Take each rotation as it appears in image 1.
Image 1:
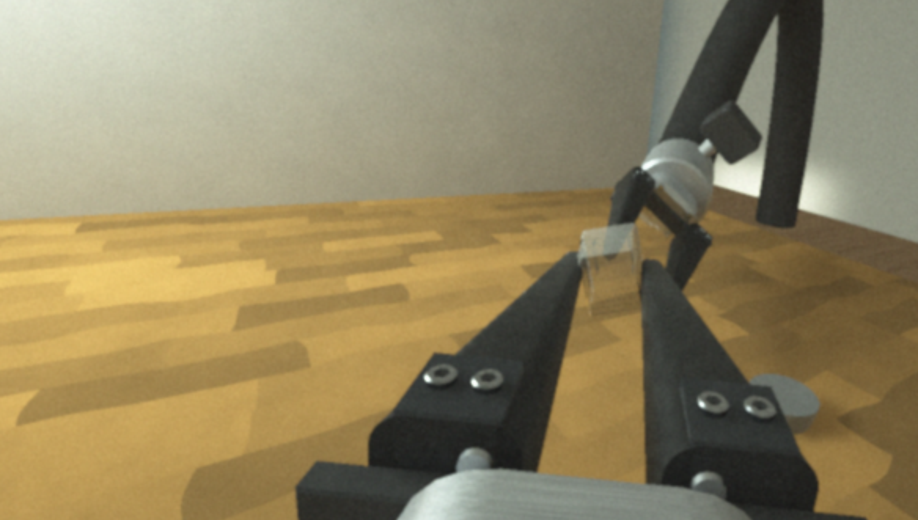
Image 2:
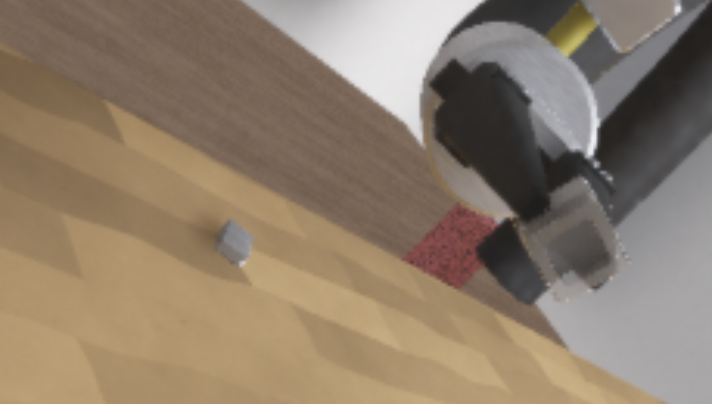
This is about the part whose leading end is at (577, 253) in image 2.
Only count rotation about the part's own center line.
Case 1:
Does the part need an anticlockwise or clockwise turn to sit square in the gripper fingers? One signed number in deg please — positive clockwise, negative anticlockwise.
+15
